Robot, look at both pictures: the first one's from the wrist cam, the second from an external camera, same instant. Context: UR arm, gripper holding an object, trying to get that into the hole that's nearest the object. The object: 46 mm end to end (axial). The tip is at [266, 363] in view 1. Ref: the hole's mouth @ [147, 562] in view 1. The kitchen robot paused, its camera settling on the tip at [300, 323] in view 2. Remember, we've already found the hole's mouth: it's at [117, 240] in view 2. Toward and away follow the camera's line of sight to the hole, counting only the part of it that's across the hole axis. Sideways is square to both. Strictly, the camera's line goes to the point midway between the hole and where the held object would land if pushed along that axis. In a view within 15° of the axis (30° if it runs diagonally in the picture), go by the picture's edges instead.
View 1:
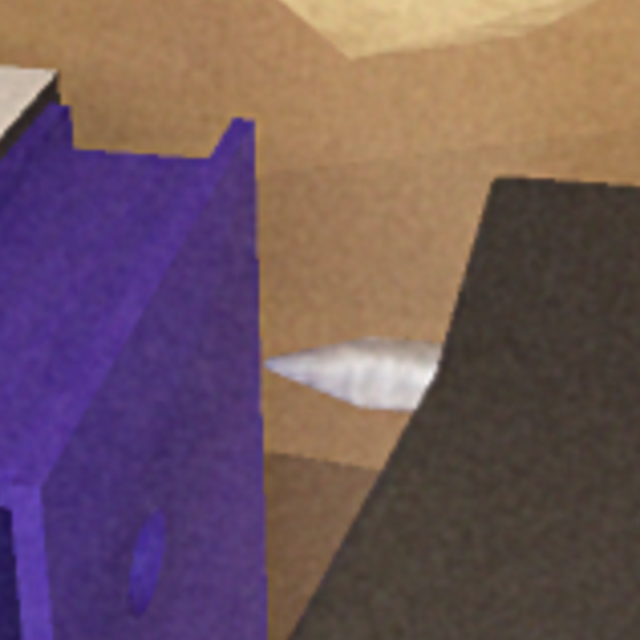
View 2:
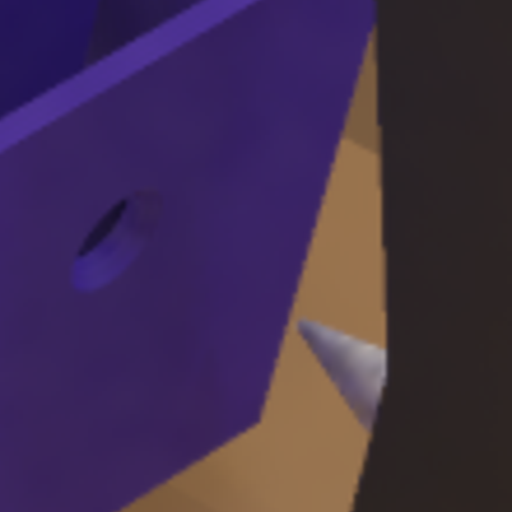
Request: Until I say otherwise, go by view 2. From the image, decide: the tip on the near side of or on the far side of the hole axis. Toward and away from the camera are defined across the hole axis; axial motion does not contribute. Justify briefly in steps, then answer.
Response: View 2: tip at [300, 323], hole at [117, 240]
View 1: tip at [266, 363], hole at [147, 562]
Let g be the gap along the axis, d the offset away from view 2's camera, and s the offset downward in view 2
s ≈ -2.9 mm
In view 2 it looks 11.5 mm out along the axis: 0.91 g + 0.41 d = 11.5
In view 1 it looks -13.7 mm across the axis (down is positive): -1.0 d + 0.06 s = -13.7
Solving: g = 6.5 mm, d = 13.5 mm
So: Far side
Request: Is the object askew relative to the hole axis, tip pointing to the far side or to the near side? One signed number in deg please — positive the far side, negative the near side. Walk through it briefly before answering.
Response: If it were straight, the object would be seen about 67° from end-on
It's seen about 67° from end-on
Its tail end leans 67 - 67 = 0°
So: 0
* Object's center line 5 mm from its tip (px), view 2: [361, 372]
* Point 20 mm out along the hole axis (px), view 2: [367, 443]
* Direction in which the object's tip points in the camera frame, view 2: [-0.62, -0.62, 0.48]
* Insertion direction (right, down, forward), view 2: [-0.62, -0.62, 0.48]
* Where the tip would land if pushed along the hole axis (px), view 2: [222, 260]
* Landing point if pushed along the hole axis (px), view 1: [180, 356]
